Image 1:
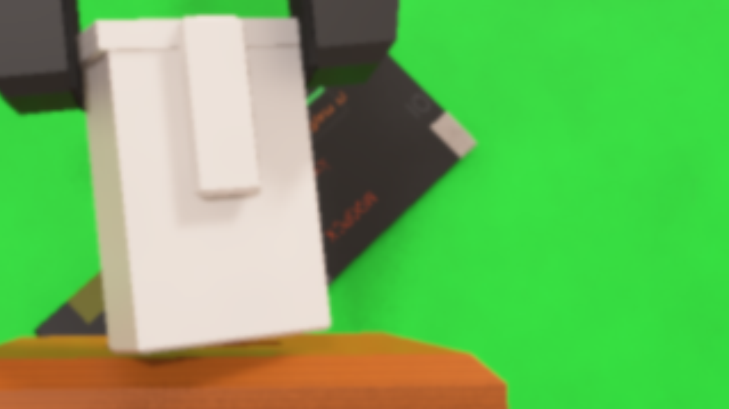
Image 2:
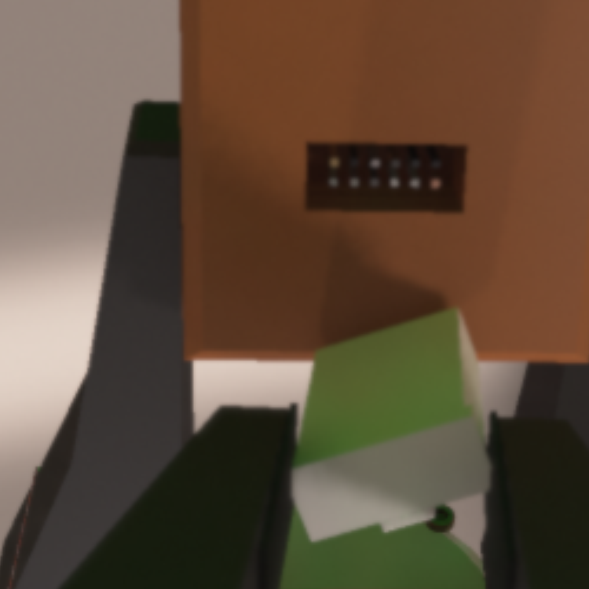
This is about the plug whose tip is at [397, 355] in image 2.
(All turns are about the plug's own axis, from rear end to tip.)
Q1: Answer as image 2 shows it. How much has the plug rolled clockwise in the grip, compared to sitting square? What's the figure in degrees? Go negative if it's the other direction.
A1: -21.2
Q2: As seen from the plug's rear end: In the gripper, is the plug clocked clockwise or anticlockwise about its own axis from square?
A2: anticlockwise
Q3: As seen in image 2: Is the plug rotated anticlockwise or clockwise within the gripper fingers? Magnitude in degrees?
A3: 21.2° anticlockwise
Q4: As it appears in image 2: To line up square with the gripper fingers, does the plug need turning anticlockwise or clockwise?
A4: clockwise
